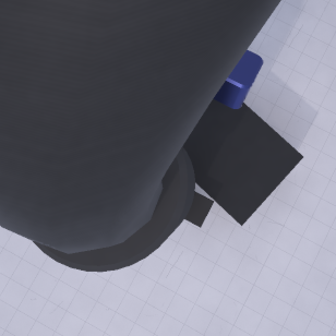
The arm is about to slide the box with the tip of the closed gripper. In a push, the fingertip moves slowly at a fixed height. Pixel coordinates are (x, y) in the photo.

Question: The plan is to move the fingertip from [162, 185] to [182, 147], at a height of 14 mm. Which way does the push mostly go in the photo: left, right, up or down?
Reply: up

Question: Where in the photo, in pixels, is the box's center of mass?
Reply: [225, 151]

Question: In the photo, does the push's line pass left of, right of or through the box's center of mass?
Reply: Left of it

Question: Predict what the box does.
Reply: It slides, and turns clockwise by about 15° (seen from above).
